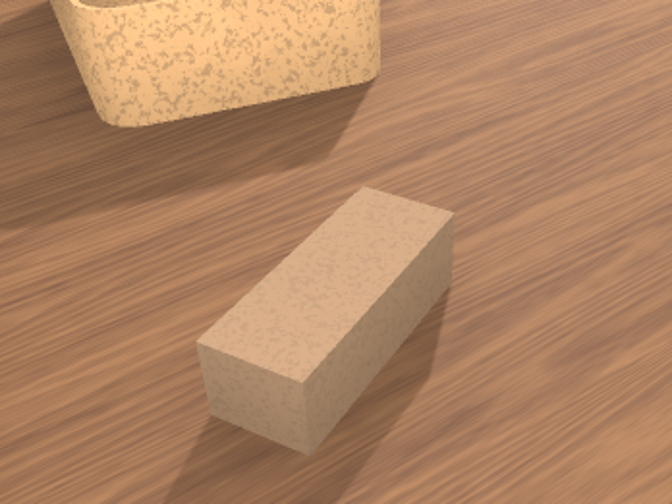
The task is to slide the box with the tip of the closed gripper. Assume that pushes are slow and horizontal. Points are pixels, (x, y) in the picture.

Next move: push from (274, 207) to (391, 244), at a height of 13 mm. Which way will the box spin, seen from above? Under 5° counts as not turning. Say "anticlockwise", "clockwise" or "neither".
clockwise
